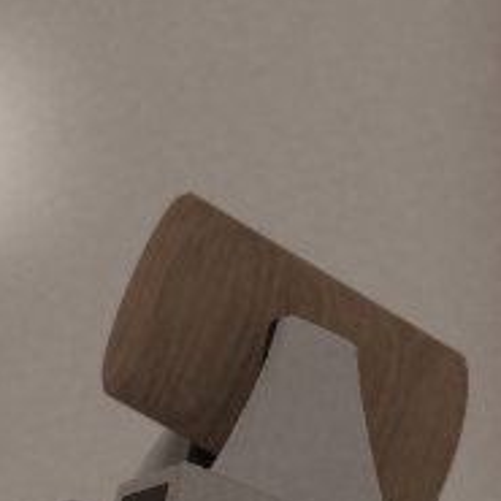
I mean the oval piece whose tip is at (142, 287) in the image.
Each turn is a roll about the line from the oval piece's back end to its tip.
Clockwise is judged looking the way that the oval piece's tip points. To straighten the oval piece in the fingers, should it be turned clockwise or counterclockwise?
clockwise
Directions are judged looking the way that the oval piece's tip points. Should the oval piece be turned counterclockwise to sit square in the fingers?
no
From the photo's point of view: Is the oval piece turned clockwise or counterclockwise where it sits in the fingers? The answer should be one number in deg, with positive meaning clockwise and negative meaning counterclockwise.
7
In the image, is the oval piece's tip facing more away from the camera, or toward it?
toward
